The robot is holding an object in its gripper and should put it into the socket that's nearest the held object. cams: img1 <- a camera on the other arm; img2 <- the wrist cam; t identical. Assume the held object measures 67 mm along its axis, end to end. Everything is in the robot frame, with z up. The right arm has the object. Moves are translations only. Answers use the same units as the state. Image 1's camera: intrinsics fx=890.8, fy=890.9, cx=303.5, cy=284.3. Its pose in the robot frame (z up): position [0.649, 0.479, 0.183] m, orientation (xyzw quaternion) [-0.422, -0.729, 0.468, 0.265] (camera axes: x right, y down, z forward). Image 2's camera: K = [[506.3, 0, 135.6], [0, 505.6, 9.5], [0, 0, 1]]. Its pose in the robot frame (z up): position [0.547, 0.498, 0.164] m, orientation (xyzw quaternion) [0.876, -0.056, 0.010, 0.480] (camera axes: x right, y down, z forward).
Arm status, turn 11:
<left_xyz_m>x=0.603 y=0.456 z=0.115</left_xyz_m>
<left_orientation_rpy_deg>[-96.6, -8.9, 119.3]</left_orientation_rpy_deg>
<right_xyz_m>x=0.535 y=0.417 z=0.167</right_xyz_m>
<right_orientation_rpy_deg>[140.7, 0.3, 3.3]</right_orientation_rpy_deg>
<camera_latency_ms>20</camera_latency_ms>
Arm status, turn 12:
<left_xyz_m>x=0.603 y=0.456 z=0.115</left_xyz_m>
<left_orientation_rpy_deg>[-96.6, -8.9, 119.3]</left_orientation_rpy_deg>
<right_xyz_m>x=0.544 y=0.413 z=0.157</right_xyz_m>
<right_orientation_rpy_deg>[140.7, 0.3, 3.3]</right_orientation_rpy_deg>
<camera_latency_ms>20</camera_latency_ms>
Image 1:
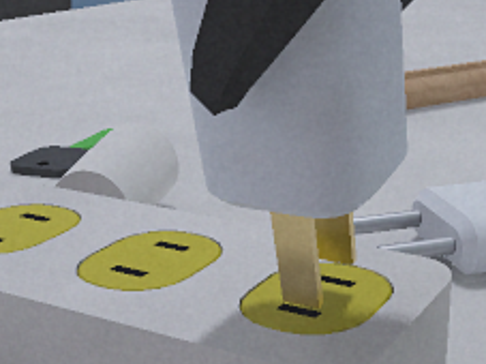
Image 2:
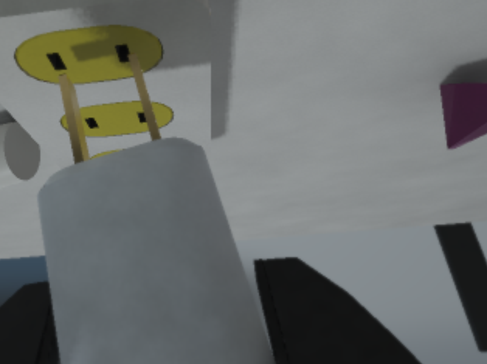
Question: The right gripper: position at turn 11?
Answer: x=0.535 y=0.417 z=0.167

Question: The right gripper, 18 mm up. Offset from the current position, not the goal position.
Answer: x=0.000 y=0.000 z=0.018

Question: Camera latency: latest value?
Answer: 20 ms
